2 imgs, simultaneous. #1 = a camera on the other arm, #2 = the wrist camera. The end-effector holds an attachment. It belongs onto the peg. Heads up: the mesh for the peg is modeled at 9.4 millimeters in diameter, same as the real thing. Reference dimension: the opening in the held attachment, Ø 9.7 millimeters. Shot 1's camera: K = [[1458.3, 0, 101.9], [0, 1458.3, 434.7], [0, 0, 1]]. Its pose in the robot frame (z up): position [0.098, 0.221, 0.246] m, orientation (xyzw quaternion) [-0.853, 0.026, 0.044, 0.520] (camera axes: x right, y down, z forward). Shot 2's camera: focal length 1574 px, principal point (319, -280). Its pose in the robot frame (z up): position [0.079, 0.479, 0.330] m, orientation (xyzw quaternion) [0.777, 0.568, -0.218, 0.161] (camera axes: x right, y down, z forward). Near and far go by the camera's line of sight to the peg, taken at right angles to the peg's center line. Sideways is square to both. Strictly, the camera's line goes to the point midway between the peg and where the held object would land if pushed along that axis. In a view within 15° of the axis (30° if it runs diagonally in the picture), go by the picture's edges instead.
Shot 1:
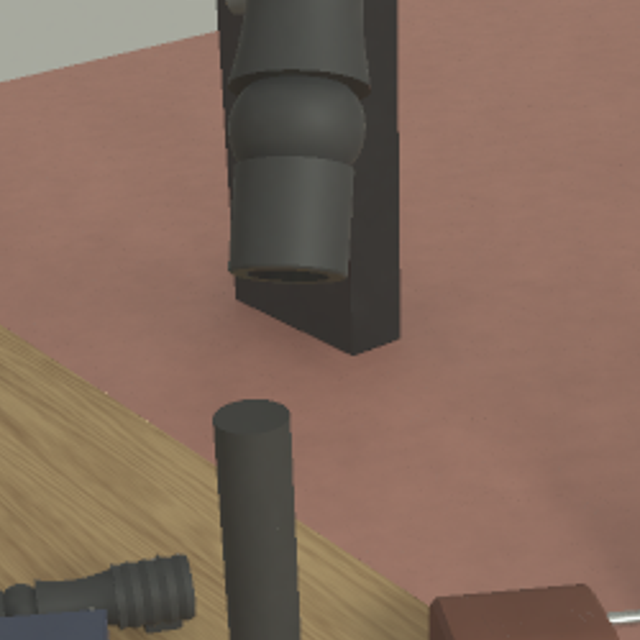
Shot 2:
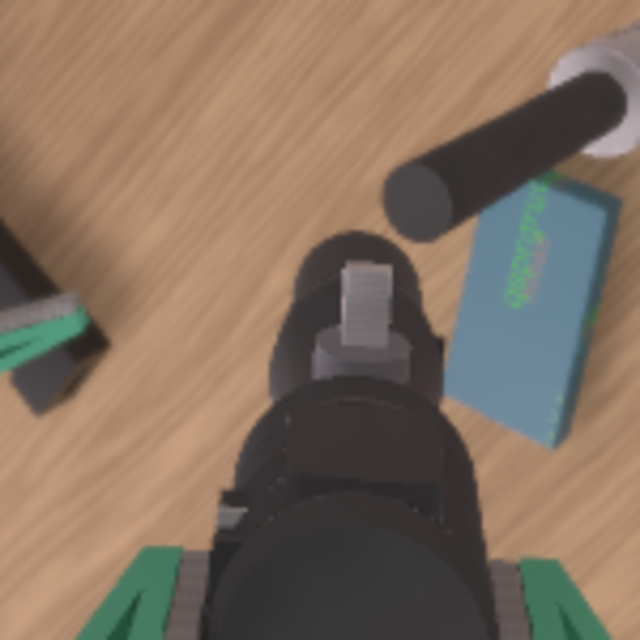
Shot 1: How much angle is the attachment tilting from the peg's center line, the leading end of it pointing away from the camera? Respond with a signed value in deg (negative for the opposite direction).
-29
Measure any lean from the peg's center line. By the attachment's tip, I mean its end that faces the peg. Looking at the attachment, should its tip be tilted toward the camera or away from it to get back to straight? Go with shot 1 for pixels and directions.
away
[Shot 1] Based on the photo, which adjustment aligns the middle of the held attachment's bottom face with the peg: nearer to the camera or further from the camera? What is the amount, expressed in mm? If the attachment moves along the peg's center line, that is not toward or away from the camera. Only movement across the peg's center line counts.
0.9 mm nearer
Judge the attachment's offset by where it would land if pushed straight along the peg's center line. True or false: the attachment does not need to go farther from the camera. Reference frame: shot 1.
True
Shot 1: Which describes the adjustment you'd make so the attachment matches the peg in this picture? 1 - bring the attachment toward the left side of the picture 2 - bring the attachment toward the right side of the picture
1
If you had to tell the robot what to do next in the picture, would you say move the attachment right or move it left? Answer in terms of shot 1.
I'd say move it left.
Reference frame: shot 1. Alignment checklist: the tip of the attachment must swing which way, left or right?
right
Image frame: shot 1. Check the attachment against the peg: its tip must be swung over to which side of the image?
Right
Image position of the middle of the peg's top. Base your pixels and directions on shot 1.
(251, 416)
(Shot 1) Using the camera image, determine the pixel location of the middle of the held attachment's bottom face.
(287, 275)
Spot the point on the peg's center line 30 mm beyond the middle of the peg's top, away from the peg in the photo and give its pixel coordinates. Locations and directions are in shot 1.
(236, 177)
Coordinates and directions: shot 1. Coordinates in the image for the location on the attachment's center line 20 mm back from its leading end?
(297, 104)
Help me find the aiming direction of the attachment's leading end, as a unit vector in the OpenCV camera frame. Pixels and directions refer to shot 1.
[-0.06, 1.00, -0.02]
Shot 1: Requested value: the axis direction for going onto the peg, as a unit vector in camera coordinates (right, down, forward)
[0.10, 0.88, 0.46]
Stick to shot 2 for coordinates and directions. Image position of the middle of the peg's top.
(416, 203)
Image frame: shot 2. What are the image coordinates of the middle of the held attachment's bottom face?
(357, 293)
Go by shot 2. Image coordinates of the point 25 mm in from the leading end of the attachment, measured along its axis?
(356, 393)
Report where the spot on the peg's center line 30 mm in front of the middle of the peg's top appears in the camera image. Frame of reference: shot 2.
(277, 281)
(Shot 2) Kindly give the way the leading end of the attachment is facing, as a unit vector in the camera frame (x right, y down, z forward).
[0.03, 0.00, 1.00]
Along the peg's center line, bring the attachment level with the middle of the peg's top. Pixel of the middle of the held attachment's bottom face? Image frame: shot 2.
(432, 247)
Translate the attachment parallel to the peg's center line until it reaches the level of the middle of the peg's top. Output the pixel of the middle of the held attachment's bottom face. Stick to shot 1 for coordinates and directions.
(293, 410)
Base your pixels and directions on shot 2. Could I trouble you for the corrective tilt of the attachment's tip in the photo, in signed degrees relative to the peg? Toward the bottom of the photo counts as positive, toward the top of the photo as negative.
+16°
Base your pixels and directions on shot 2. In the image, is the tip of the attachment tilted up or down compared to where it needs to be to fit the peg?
up
